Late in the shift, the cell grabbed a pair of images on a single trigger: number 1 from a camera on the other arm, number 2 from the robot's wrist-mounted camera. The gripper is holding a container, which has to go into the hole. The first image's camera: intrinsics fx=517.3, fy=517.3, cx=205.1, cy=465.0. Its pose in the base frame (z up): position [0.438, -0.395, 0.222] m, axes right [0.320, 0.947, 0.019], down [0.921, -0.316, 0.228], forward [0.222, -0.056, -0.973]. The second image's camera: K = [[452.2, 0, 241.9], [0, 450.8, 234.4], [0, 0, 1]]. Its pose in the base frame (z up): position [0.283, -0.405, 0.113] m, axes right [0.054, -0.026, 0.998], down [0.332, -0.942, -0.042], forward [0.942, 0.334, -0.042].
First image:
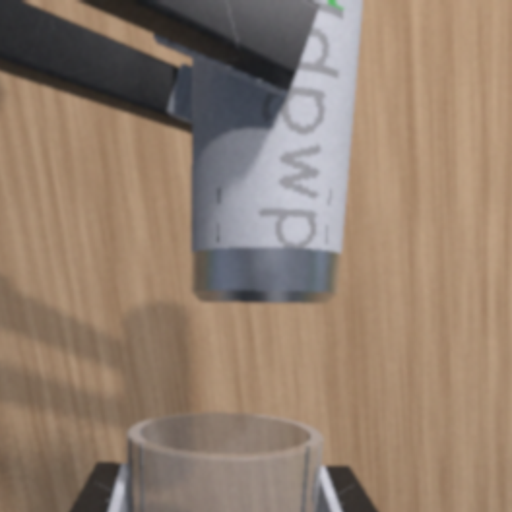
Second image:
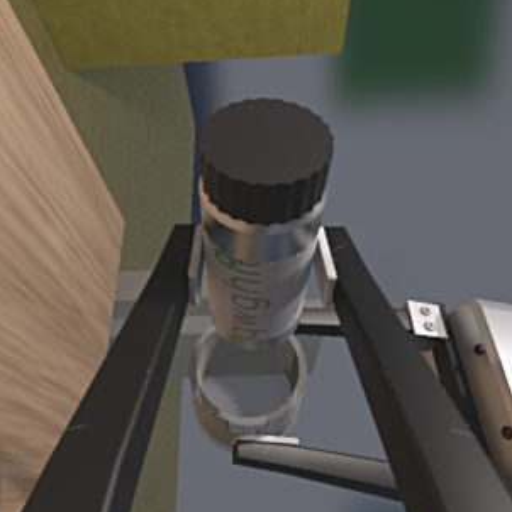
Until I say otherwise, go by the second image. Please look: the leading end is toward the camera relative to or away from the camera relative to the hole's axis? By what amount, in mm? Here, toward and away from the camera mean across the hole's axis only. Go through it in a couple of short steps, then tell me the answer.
The second image: leading end at (255, 311), hole at (247, 364)
The first image: leading end at (262, 302), hole at (224, 431)
Let g be the gap along the axis, d the offset away from the second image's camera, and s the offset to the right in the second image
s ≈ 1.6 mm
In the second image it looks 17.4 mm out along the axis: 0.39 g + 0.92 d - 0.01 s = 17.4
In the first image it looks 26.6 mm out along the axis: 0.97 g - 0.23 s = 26.6
Solving: g = 27.8 mm, d = 7.1 mm
So: away, 7.1 mm

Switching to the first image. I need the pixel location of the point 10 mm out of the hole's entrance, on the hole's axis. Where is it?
(225, 386)

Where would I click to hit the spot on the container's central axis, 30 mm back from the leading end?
(270, 136)

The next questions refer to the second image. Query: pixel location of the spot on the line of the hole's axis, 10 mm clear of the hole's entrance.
(248, 353)

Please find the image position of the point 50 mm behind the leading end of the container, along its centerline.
(261, 211)

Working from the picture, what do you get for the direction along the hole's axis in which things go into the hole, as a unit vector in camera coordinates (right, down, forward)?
[-0.01, 0.63, 0.78]

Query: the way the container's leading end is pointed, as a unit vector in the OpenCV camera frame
[-0.01, 0.63, 0.78]

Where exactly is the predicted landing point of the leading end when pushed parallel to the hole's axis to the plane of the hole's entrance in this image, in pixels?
(252, 347)

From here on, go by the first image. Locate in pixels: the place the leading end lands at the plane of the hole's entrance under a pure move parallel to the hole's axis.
(257, 433)
